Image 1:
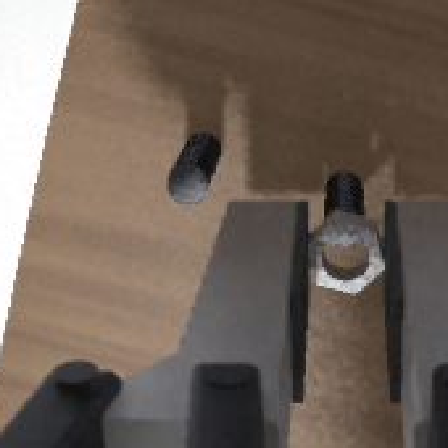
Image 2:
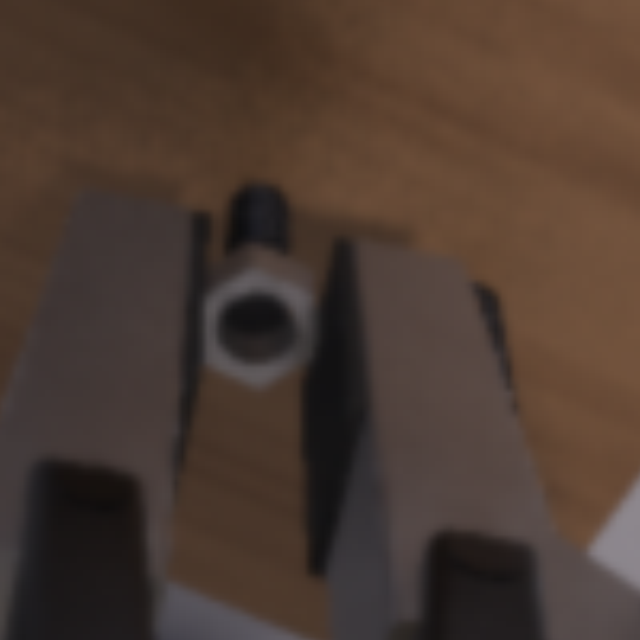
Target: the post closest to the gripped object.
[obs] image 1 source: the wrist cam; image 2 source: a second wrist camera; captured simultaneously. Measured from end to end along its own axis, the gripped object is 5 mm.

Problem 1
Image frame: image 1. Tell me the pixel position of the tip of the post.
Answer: (344, 227)
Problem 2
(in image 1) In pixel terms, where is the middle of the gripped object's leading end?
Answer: (346, 245)
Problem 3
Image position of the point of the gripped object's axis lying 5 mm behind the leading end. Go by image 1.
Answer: (345, 257)
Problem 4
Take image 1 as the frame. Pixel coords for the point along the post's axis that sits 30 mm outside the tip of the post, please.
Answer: (343, 300)
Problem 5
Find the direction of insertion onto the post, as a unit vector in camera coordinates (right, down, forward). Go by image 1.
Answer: [0.00, -0.25, 0.97]
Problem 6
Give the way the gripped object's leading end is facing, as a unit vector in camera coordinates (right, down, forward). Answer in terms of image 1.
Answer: [0.04, -0.29, 0.96]
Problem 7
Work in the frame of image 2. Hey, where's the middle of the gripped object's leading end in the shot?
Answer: (255, 299)
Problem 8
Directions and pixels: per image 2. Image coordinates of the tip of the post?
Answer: (253, 323)
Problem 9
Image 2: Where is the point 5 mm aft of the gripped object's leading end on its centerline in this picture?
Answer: (256, 328)
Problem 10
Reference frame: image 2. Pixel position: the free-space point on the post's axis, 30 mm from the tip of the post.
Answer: (244, 534)
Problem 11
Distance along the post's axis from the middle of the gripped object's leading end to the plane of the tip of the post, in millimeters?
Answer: 0 mm
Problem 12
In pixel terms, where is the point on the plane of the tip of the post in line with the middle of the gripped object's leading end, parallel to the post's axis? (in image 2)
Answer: (255, 297)
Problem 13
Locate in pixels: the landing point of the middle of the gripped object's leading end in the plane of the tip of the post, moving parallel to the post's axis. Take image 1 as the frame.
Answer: (346, 244)
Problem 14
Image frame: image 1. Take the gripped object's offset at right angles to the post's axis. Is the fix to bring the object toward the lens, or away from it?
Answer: Toward the lens, 3 mm.
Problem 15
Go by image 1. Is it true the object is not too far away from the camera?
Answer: No
